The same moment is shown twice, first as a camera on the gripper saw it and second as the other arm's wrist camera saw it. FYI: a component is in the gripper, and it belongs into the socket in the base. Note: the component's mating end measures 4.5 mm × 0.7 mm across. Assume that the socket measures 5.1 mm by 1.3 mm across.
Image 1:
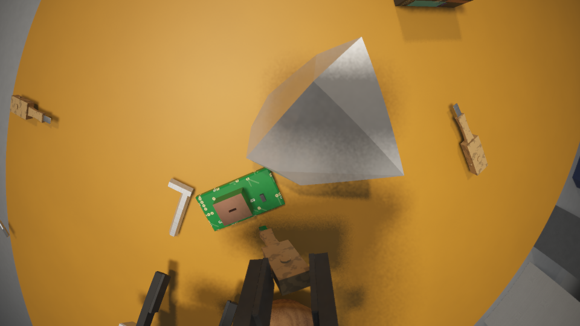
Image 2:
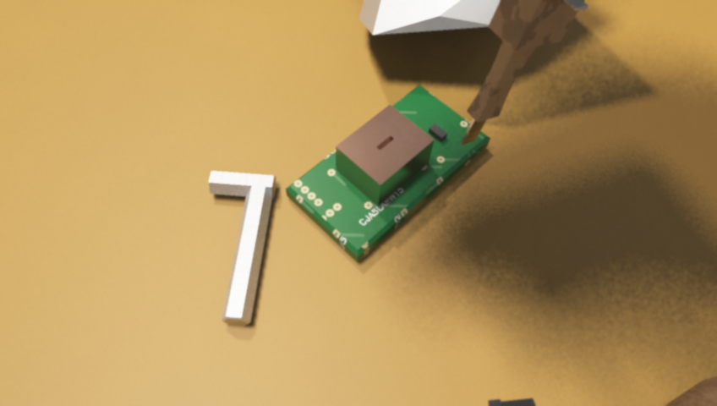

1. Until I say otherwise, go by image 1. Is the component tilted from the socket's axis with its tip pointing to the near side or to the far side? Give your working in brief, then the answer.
Tip at x=262, y=226
50 mm back along its center line: x=290, y=272
If it were straight, that would be at x=259, y=284
The difference has a component of 13.0 px to the near side
At about 1.82 px/mm, that's 13.0 / 1.82 = 7.1 mm
Its back end leans asin(7.1 / 50) = 8° that way, so its tip points to the far side
Final answer: Far side
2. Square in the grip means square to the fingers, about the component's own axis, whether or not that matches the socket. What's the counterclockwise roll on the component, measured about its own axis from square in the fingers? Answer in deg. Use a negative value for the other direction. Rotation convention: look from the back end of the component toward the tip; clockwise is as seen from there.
+1
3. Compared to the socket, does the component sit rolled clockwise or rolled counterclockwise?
Clockwise
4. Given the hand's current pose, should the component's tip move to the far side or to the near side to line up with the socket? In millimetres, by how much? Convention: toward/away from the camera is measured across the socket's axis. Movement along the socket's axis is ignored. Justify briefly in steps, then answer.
Image 1: tip at x=262, y=226, socket at x=232, y=210
Image 2: tip at x=467, y=142, socket at x=385, y=142
Let g be the gap along the axis, d the offset away from image 1's camera, and s the offset to the right in image 1
s ≈ 18.7 mm
In image 1 it looks 3.9 mm out along the axis: 0.45 g + 0.88 d - 0.12 s = 3.9
In image 2 it looks 2.2 mm out along the axis: 0.59 g - 0.78 d + 0.22 s = 2.2
Solving: g = 3.6 mm, d = 5.2 mm
Final answer: Near side, 5.2 mm
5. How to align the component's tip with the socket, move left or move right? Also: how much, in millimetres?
Left, 18.7 mm
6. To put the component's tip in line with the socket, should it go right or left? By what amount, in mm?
Left, 18.7 mm
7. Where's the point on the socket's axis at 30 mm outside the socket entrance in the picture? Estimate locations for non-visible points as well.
x=224, y=236
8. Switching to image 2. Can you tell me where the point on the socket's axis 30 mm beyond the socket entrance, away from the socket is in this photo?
x=395, y=52
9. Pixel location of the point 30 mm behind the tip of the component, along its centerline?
x=524, y=33
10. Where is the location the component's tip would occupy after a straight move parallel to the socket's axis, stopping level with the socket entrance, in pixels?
x=464, y=151
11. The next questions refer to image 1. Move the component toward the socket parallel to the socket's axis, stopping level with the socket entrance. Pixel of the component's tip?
x=262, y=223
